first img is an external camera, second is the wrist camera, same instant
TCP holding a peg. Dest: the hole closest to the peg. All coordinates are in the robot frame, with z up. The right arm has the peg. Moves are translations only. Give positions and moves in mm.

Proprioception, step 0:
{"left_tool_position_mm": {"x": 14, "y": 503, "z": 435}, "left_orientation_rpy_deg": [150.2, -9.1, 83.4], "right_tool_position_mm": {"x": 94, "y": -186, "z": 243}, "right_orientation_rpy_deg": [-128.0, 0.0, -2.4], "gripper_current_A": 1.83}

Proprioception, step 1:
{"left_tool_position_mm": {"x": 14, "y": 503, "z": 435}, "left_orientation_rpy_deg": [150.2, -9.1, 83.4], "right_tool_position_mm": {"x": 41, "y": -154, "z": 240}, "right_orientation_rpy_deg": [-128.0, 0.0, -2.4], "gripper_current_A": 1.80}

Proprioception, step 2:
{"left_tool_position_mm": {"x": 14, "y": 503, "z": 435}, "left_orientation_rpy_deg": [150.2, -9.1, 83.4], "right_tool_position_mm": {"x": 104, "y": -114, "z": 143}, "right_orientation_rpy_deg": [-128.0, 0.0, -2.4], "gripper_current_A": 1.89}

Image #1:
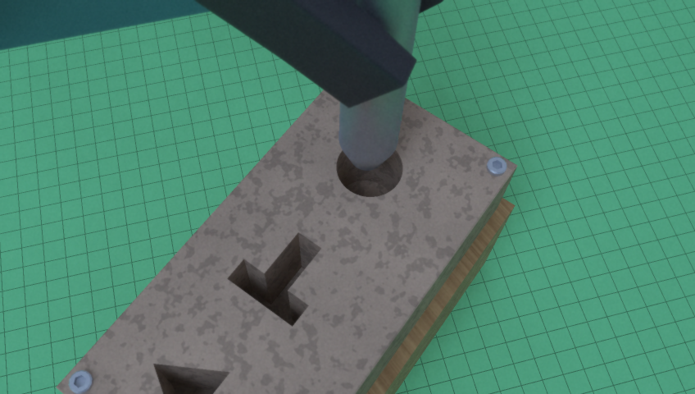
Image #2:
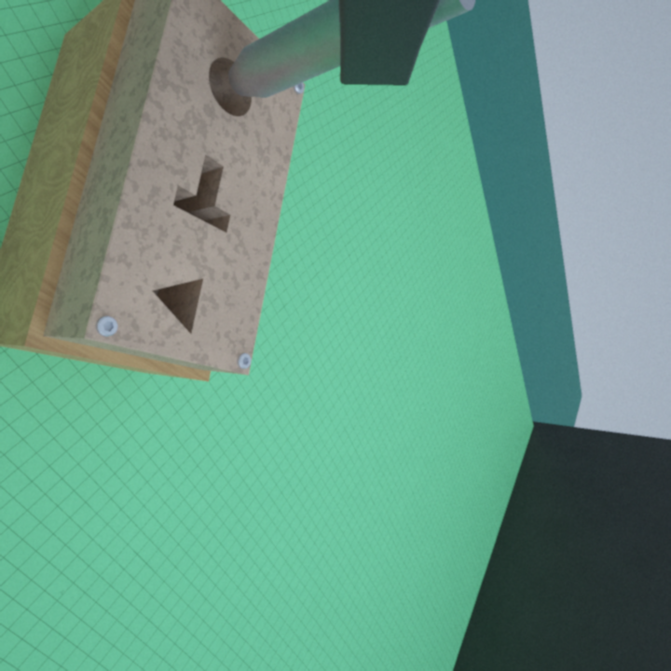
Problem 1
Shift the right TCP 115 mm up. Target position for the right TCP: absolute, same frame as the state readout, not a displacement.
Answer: {"x": 104, "y": -114, "z": 258}
